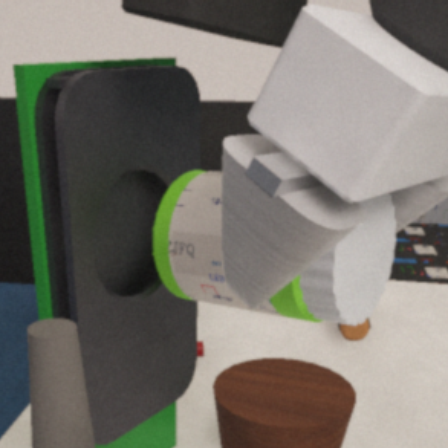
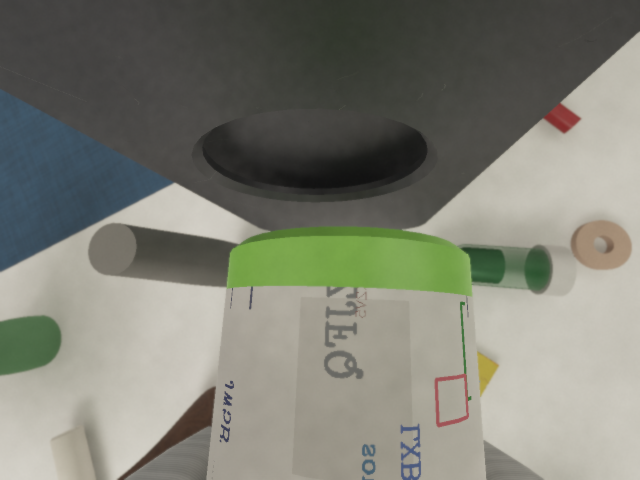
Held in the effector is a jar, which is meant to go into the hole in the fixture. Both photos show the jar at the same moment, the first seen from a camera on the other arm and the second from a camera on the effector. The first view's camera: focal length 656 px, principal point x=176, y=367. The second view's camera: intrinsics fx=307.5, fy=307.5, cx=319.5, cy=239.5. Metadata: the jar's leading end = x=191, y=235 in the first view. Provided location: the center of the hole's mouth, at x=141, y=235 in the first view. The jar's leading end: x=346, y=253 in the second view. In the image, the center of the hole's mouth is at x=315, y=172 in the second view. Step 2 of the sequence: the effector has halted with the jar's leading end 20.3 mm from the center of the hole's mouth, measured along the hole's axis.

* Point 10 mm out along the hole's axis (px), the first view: x=159, y=240
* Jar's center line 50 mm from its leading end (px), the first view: x=300, y=247
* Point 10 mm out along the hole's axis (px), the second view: x=315, y=212
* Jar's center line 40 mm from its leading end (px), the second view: x=342, y=452
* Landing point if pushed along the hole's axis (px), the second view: x=345, y=168
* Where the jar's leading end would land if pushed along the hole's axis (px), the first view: x=152, y=227
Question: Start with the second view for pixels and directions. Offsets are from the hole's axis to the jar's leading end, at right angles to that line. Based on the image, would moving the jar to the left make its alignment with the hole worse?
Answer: No
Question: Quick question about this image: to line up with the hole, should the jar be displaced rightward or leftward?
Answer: It should be displaced leftward.
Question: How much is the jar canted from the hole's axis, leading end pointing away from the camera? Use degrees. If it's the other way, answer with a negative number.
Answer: +5
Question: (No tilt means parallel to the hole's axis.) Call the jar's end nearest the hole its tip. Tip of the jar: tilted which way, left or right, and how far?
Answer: 2° to the right
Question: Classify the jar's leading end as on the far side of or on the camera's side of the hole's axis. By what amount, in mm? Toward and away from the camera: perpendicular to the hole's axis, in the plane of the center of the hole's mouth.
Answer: Camera's side, 2.7 mm
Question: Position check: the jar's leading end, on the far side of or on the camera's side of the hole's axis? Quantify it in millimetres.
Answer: Camera's side, 2.7 mm
